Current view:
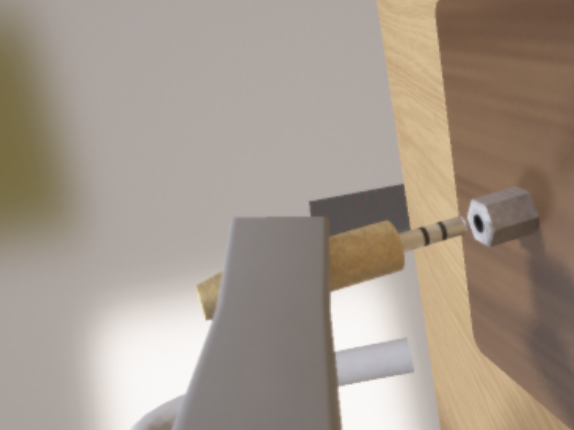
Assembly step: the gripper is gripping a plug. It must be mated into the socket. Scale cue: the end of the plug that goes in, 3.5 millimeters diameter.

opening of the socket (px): [478, 223]
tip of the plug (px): [463, 224]
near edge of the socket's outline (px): [483, 222]
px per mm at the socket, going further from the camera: 2.4
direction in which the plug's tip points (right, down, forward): [0.94, -0.27, 0.22]
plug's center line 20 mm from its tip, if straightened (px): [362, 255]
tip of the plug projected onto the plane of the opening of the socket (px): [487, 217]

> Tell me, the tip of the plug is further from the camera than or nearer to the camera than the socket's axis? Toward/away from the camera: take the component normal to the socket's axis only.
nearer

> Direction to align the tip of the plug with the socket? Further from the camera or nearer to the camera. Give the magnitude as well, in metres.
further, 0.0042 m
